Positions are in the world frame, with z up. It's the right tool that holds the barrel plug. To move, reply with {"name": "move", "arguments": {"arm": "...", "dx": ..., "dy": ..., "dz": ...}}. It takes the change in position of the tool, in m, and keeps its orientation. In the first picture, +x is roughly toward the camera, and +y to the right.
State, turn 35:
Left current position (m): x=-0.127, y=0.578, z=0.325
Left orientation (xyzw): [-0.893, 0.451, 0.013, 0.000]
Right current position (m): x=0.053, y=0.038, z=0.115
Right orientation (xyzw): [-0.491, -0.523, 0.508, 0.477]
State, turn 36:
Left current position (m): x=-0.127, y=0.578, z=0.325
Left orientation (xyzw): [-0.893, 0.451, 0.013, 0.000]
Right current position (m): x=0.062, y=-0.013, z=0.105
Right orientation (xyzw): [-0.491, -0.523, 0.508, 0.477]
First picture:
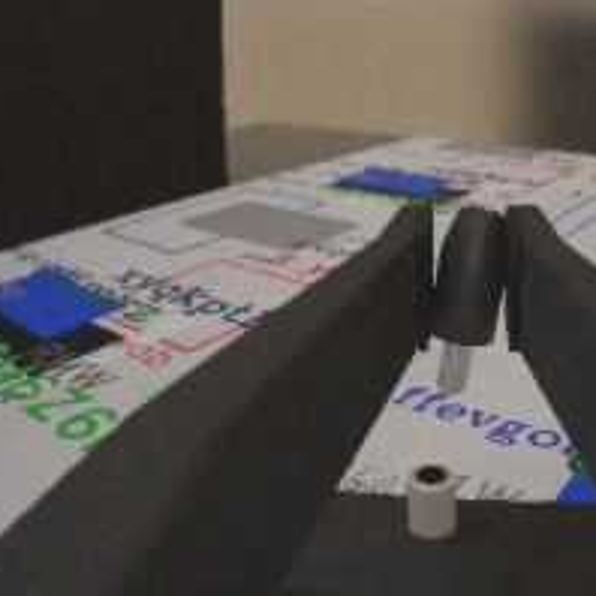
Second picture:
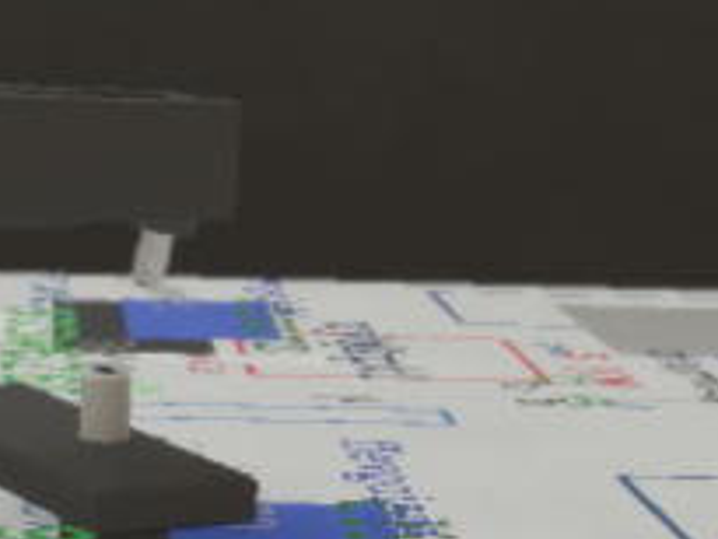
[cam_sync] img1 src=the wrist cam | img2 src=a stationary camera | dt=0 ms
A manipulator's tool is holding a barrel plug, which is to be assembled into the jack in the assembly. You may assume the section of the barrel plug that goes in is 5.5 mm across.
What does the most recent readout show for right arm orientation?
[-0.491, -0.523, 0.508, 0.477]
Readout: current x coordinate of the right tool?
0.062 m
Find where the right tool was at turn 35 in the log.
x=0.053, y=0.038, z=0.115
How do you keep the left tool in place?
{"name": "move", "arguments": {"arm": "left", "dx": 0.000, "dy": 0.000, "dz": 0.000}}
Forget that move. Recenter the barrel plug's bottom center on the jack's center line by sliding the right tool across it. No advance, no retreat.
{"name": "move", "arguments": {"arm": "right", "dx": 0.006, "dy": -0.003, "dz": 0.000}}
